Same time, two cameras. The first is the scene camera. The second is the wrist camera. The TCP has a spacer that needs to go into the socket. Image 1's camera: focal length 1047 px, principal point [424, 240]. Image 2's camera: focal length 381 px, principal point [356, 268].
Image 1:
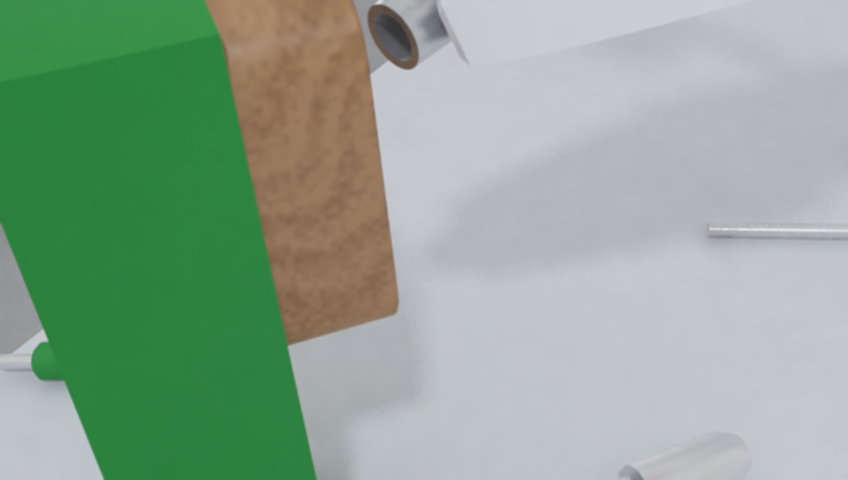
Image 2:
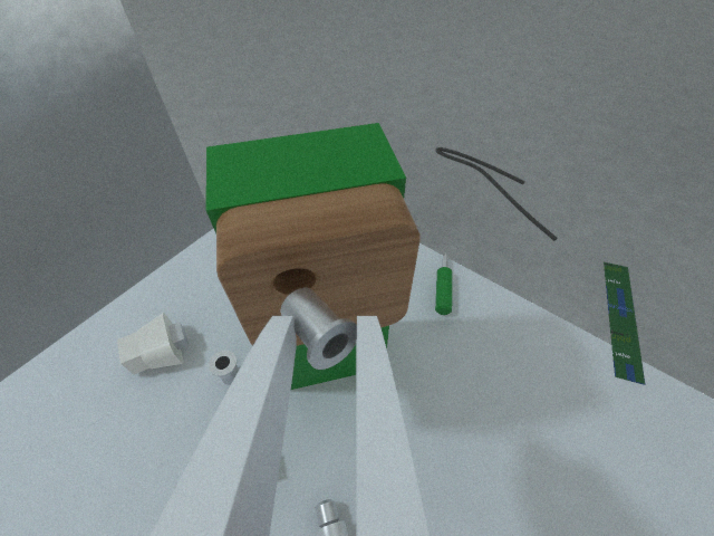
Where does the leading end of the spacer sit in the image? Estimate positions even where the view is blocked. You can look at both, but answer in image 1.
[392, 37]

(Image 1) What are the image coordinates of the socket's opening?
[339, 65]

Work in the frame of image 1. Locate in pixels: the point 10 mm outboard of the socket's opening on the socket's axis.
[384, 54]

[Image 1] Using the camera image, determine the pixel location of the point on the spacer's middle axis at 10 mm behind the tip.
[426, 14]

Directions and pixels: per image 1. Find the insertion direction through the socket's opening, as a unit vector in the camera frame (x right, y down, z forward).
[-0.94, 0.26, -0.21]

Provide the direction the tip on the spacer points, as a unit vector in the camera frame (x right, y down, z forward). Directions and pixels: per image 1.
[-0.70, 0.57, -0.42]

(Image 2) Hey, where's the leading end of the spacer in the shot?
[298, 304]

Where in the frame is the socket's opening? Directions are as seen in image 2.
[295, 284]

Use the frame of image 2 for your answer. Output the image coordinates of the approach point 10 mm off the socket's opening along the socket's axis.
[298, 304]

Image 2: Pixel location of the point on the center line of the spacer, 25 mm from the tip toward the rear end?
[335, 345]

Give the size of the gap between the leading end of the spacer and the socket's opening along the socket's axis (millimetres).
12.2 mm

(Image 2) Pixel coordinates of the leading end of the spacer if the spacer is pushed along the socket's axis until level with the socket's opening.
[294, 279]

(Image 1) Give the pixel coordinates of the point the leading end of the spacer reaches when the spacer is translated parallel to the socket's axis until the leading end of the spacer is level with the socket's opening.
[337, 50]

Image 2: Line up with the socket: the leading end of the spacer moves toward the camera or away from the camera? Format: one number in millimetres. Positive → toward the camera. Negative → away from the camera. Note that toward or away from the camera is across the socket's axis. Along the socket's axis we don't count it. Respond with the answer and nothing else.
-3.4

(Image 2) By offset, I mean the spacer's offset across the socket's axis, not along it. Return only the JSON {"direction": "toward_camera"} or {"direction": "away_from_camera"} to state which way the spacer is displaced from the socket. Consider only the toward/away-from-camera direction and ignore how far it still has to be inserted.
{"direction": "toward_camera"}

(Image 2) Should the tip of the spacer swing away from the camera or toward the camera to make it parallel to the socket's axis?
toward

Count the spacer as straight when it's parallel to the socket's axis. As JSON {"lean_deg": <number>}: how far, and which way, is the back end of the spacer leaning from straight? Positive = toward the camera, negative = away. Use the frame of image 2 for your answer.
{"lean_deg": 10}

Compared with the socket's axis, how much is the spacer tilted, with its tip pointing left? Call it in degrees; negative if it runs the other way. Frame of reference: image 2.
+24

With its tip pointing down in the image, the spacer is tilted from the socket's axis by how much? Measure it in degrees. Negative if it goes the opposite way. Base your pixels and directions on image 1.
+18

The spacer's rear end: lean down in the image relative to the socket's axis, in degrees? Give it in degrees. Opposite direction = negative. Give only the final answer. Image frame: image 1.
-18
